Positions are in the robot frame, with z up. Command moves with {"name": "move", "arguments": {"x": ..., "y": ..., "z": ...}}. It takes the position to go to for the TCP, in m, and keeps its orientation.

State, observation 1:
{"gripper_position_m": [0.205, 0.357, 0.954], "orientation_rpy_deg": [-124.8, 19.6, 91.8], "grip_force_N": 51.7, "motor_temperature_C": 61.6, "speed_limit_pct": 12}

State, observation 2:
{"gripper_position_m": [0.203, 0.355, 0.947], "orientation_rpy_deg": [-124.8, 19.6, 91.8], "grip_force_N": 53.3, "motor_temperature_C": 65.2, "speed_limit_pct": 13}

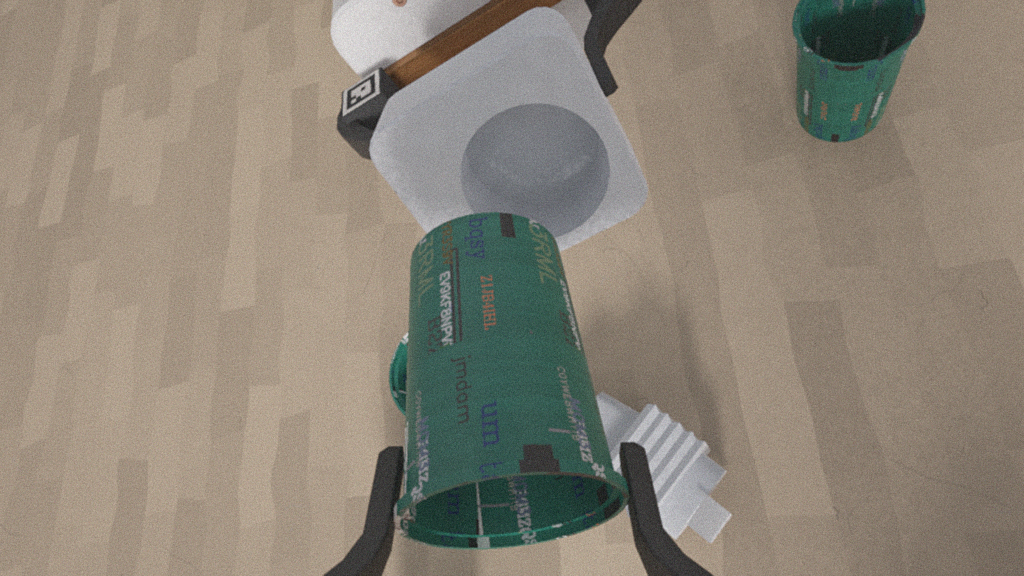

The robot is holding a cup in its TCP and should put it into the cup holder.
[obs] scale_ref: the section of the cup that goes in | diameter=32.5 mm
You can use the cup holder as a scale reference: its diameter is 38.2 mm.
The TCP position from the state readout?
[0.203, 0.355, 0.947]
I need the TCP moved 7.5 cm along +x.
{"name": "move", "arguments": {"x": 0.278, "y": 0.355, "z": 0.947}}
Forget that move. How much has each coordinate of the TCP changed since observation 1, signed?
[-0.002, -0.002, -0.007]
